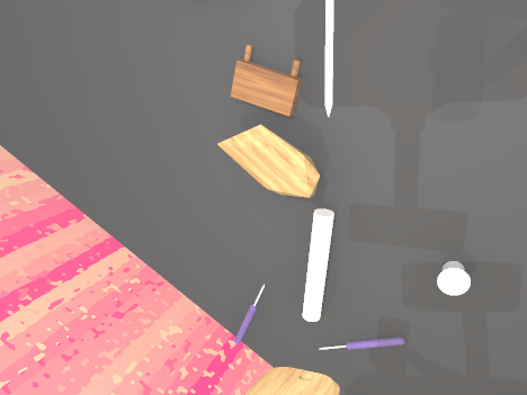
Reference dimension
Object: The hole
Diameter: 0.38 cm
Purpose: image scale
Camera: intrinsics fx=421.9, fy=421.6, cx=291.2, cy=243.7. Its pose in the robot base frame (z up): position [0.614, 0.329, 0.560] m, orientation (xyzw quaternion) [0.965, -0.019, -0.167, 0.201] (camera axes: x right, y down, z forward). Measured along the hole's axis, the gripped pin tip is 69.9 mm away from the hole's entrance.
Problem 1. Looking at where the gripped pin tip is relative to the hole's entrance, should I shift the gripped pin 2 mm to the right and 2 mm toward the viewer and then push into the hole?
No. That move goes the wrong way. Tilt the gripped pin's tail end 3° to the right and 2° away from the viewer, pivoting on its tip. Move the gripped pin 2 mm to the left and 2 mm toward the viewer. Then push it straight in.

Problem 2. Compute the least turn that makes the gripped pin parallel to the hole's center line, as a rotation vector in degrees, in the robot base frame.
[-3, 0, -2]

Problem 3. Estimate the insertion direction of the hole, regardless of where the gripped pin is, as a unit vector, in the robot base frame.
[-0.07, -0.97, 0.25]

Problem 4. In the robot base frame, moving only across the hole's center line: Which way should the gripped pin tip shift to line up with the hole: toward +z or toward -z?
+z

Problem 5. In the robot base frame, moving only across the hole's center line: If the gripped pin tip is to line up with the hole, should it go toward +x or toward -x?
-x

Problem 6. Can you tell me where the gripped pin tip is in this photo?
(328, 117)

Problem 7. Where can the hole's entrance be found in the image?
(306, 377)

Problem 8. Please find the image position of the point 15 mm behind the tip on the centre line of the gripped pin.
(329, 53)

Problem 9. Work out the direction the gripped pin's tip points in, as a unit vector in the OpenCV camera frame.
[0.01, 0.98, 0.22]

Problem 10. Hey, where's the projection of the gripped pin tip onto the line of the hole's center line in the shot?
(318, 116)

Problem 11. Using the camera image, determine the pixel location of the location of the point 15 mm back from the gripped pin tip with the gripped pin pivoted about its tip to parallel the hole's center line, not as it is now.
(331, 53)

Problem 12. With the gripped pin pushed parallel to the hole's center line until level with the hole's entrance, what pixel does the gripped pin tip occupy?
(314, 375)
